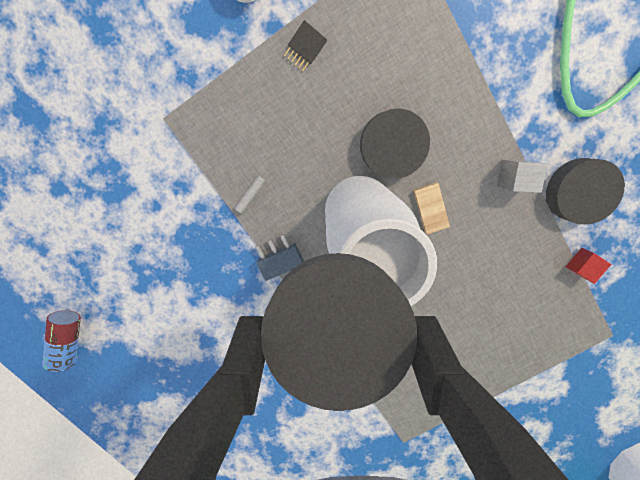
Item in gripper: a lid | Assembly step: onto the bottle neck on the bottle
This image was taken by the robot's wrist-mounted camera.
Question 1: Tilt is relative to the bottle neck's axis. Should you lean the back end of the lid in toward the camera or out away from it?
away
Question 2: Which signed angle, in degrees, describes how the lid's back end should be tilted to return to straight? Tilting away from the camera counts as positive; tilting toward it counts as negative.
+10°
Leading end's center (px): (337, 321)
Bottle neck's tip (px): (387, 268)
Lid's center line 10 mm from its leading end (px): (338, 330)
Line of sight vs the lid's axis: 18 degrees
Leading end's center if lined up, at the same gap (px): (406, 308)
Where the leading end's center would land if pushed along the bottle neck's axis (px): (333, 279)
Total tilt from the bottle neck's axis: 10 degrees
